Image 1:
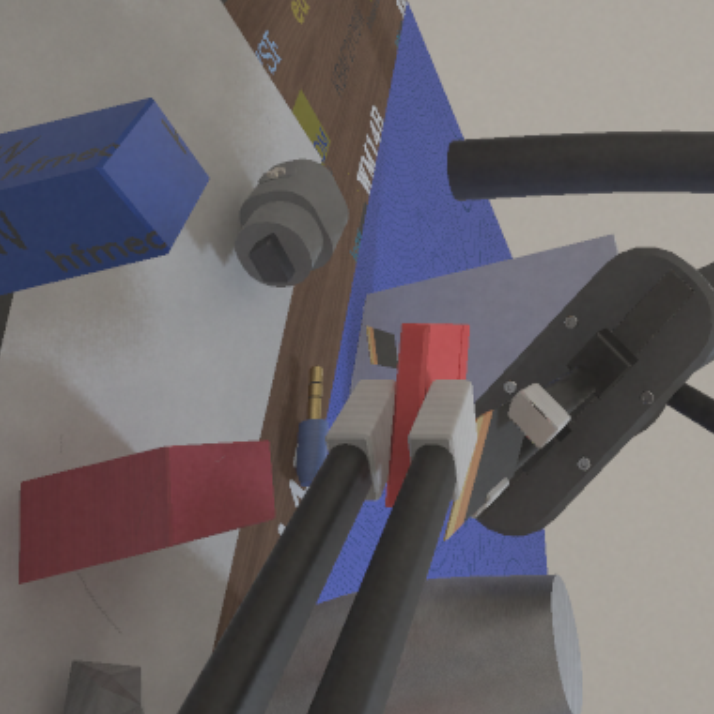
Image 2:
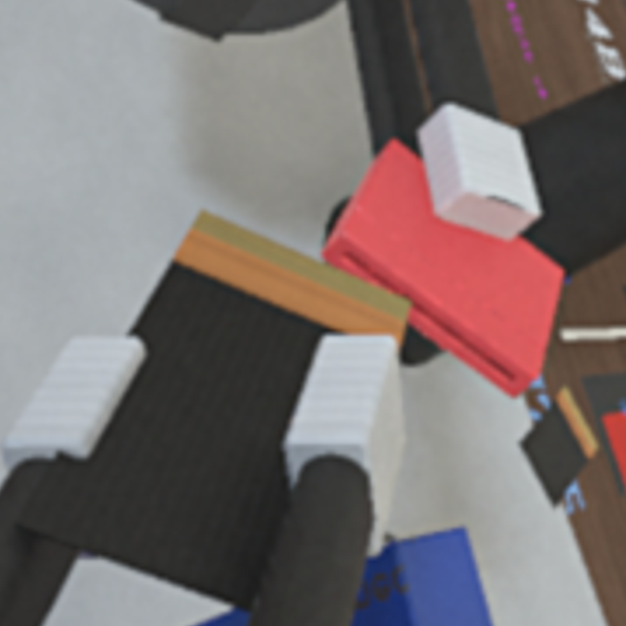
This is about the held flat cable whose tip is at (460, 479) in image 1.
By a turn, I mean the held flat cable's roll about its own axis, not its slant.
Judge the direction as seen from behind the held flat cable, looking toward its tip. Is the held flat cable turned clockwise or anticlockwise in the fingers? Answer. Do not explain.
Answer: Clockwise

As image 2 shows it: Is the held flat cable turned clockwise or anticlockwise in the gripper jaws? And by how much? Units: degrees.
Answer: Clockwise, 29°

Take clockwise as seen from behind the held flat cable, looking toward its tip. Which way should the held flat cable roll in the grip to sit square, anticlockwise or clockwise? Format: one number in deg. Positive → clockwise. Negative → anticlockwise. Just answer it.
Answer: -29

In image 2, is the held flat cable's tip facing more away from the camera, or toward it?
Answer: Away
